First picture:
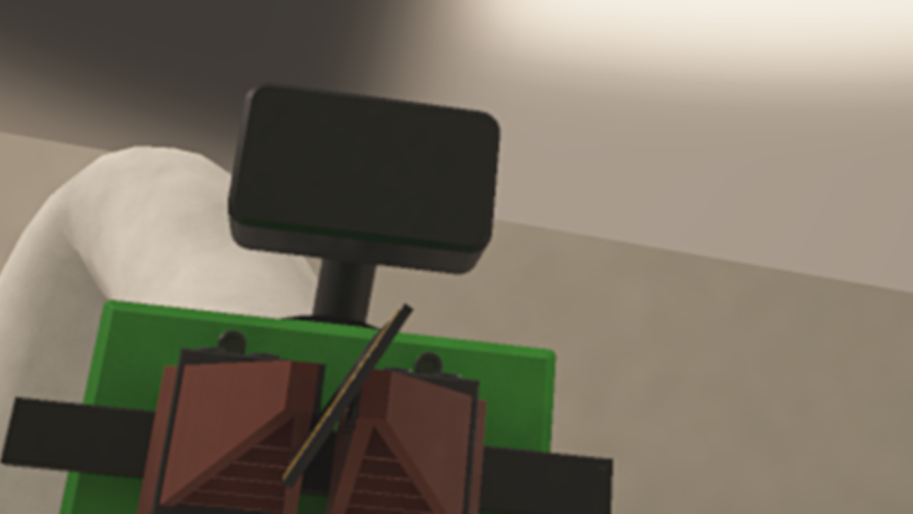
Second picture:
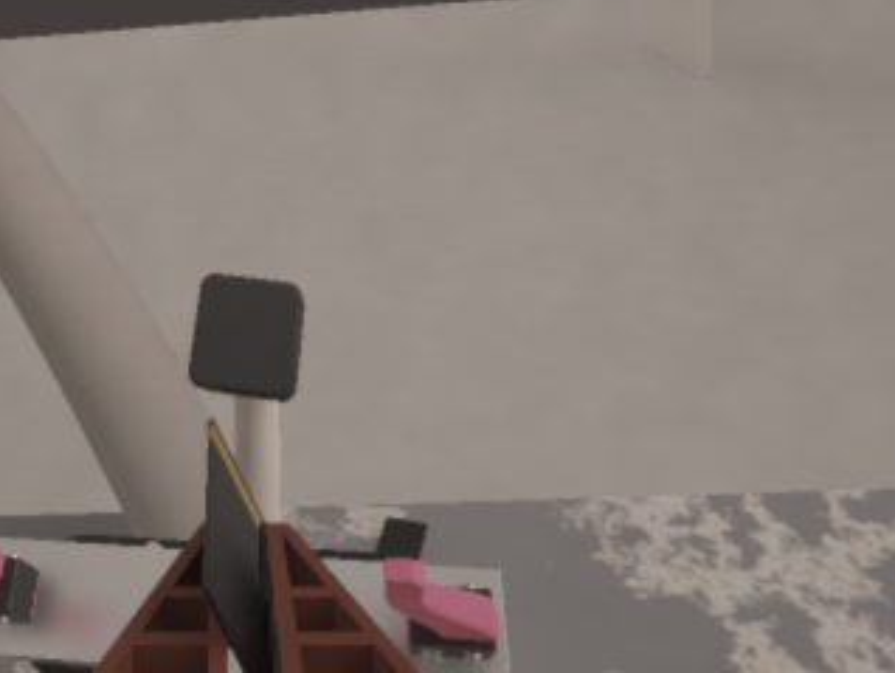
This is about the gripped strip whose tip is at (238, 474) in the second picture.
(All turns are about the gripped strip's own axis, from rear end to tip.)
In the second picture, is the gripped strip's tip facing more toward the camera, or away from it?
away
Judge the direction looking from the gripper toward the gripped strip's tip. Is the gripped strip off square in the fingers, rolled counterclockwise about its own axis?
yes
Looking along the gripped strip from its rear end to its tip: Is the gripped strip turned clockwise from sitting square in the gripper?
no
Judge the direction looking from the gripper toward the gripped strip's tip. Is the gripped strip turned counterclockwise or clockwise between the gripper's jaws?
counterclockwise
